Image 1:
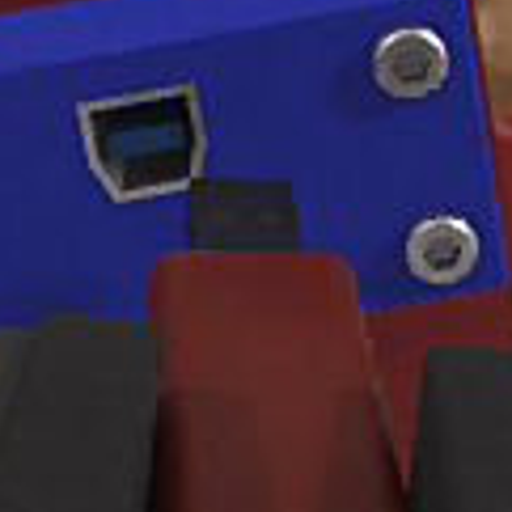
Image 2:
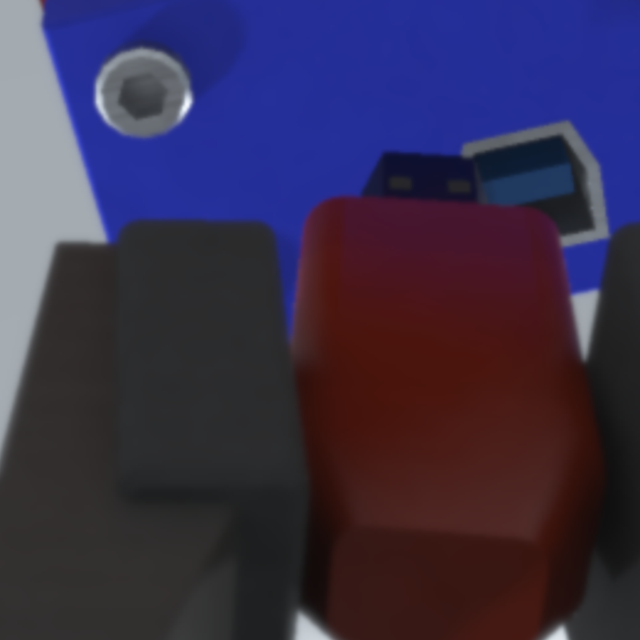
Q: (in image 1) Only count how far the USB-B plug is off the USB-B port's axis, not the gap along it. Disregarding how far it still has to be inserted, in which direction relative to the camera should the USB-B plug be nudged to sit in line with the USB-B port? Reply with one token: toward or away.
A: toward
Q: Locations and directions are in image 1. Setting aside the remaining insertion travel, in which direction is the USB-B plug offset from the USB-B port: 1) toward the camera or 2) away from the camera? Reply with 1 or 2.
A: 2
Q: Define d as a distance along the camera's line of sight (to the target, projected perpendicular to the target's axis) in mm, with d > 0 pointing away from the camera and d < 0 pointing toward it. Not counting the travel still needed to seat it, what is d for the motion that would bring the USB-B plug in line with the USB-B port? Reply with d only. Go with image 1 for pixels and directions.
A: -2
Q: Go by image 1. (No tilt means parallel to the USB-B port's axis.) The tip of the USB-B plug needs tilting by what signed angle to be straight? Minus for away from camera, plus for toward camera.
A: -5°
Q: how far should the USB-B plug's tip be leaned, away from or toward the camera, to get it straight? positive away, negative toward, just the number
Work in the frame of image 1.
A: +5°
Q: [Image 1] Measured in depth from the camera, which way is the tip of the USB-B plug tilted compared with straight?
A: Toward the camera
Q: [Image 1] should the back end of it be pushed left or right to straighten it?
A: left
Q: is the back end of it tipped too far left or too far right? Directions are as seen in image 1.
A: right
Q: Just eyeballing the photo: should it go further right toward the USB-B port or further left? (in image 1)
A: It should go further left.
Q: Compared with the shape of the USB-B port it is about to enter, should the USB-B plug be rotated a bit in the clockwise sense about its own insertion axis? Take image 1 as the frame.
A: No
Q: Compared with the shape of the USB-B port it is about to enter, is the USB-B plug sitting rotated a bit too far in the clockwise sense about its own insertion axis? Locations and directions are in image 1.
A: Yes
